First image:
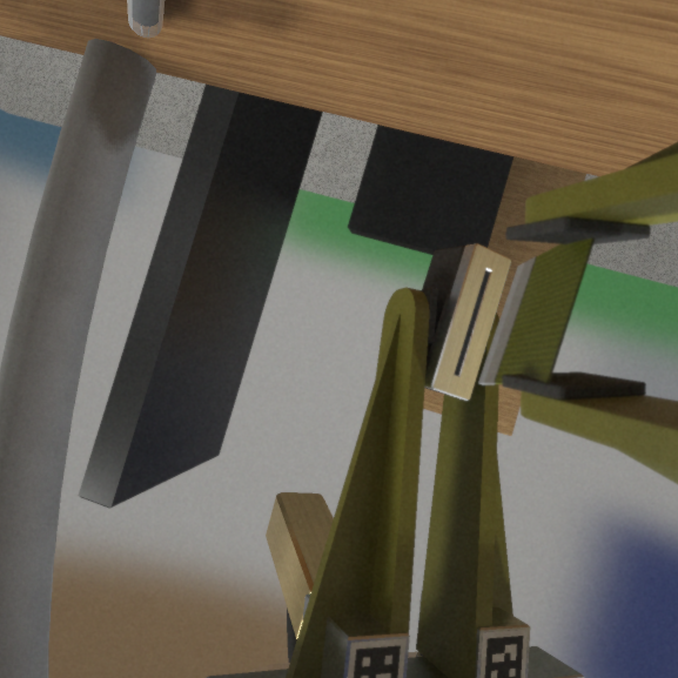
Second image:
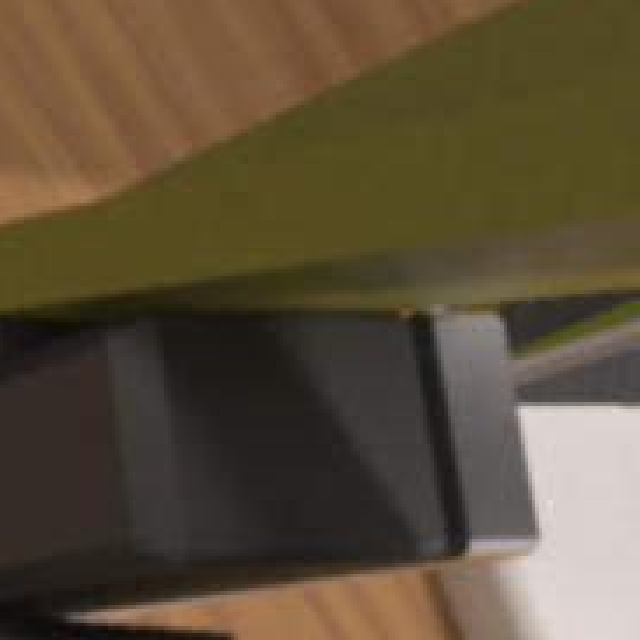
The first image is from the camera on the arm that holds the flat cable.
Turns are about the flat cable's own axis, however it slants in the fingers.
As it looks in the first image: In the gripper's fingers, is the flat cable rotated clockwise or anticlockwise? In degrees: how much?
21 degrees clockwise
